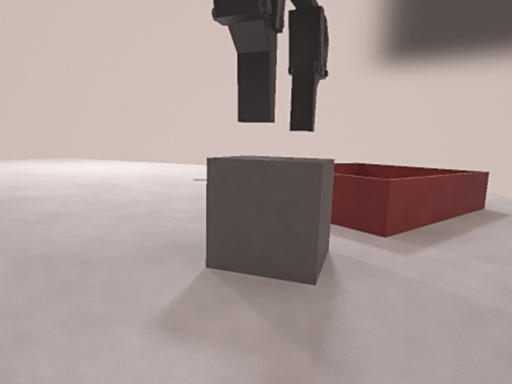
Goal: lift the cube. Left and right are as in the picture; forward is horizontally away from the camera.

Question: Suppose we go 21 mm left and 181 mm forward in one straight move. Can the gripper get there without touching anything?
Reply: Yes
